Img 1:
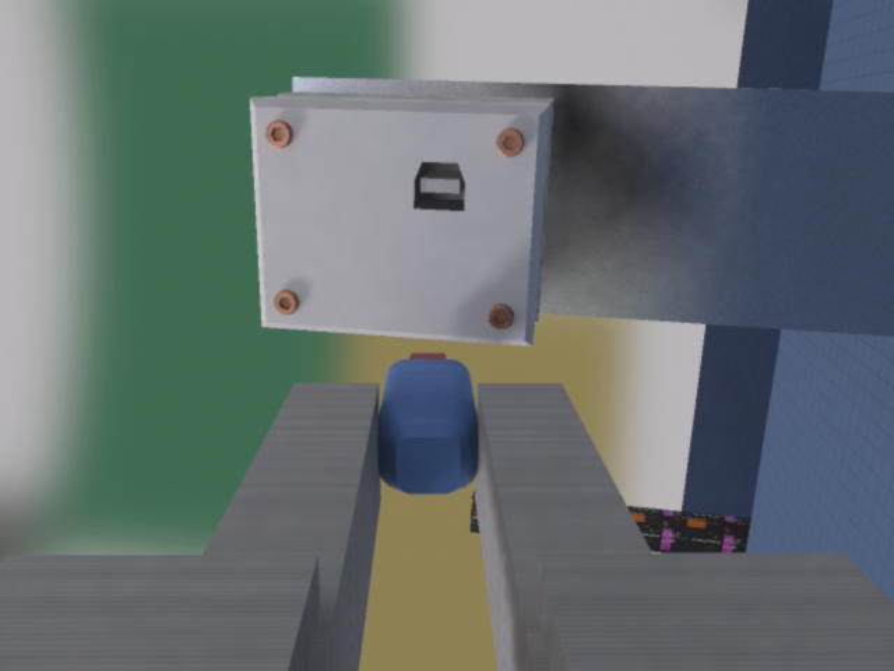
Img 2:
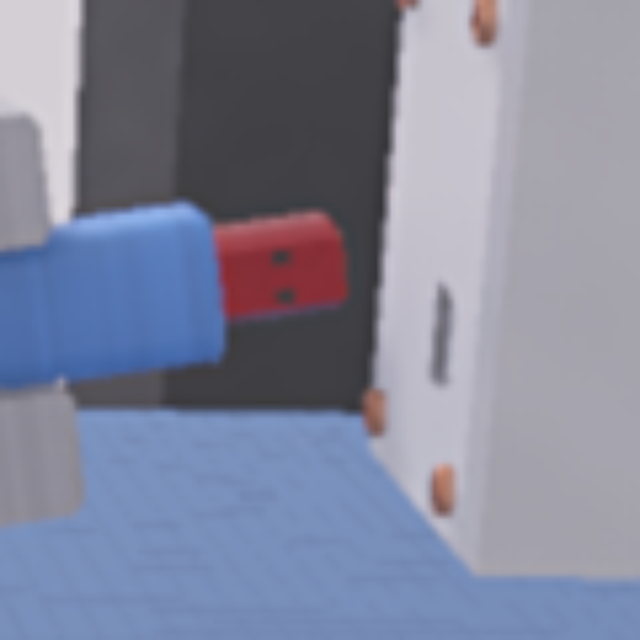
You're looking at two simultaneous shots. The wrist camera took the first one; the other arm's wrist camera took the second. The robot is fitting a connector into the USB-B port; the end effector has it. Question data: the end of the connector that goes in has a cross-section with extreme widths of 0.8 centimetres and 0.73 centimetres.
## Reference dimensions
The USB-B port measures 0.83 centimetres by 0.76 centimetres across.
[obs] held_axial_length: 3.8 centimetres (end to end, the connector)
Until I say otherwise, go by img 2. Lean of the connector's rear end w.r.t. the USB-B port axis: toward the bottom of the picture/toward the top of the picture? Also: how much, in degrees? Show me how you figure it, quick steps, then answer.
Tip at (334, 262)
20 mm back along its center line: (120, 293)
If it were straight, that would be at (117, 254)
The difference has a component of 38.7 px toward the bottom of the picture
At about 11.31 px/mm, that's 38.7 / 11.31 = 3.4 mm
Its rear end leans asin(3.4 / 20) = 10° that way, so its tip points toward the top of the picture
Answer: down, 10°
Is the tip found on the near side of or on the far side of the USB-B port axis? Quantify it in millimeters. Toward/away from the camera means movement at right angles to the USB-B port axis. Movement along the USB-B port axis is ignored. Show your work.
Tip at (334, 262), USB-B port at (443, 338)
Gap along the axis ≈ 3.4 mm
Pushed straight in, it lands at (371, 263)
Its miss has a component of 75.0 px to the far side
Scale that way ≈ 2.47 px/mm
Offset = 75.0 / 2.47 = 30.4 mm
Answer: far side, 30.4 mm
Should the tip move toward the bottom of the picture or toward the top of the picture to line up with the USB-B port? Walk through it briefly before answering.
Tip at (334, 262), USB-B port at (443, 338)
Gap along the axis ≈ 3.4 mm
Pushed straight in, it lands at (371, 263)
Its miss has a component of 72.4 px toward the top of the picture
Scale that way ≈ 11.72 px/mm
Offset = 72.4 / 11.72 = 6.2 mm
Answer: down
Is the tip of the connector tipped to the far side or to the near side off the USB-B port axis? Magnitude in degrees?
far side, 2°
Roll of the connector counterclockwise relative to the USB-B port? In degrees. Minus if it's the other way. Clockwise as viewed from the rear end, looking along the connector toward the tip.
1
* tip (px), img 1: (428, 373)
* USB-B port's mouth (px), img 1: (439, 186)
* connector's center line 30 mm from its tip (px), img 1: (428, 441)
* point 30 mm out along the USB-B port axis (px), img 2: (81, 326)
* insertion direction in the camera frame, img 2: [0.99, 0.00, 0.16]
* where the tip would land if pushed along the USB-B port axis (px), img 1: (431, 366)
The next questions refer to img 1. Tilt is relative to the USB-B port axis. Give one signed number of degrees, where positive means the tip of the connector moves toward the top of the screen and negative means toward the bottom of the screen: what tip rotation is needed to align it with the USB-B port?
4
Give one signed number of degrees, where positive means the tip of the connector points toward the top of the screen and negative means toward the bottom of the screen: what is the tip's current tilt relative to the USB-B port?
-4
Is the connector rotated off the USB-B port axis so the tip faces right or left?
left
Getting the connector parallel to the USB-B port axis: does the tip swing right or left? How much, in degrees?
right, 9°
